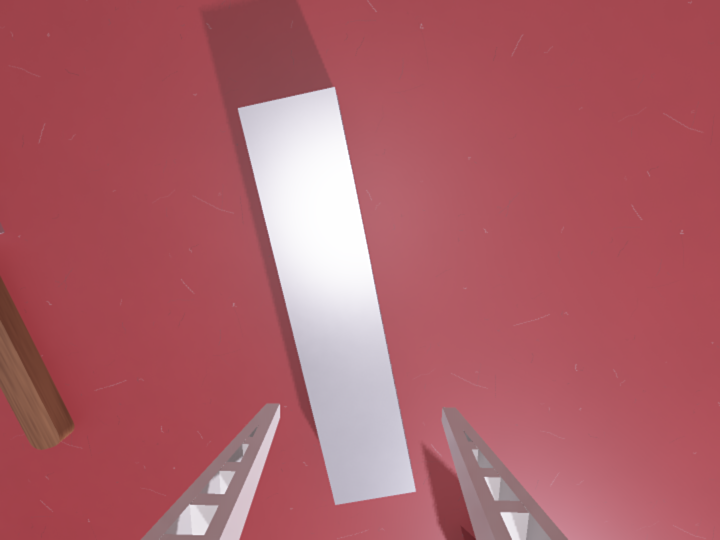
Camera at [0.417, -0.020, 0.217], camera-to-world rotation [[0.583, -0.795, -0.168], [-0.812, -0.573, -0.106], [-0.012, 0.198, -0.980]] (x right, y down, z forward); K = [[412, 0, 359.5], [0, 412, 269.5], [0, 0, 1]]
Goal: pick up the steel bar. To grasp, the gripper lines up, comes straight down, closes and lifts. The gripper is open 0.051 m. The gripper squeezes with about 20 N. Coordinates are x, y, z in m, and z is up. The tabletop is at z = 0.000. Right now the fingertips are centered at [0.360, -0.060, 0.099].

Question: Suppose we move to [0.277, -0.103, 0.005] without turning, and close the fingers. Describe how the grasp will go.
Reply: A finger hits the steel bar on the way in.

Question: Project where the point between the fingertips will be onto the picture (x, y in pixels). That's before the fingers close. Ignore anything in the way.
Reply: [339, 470]
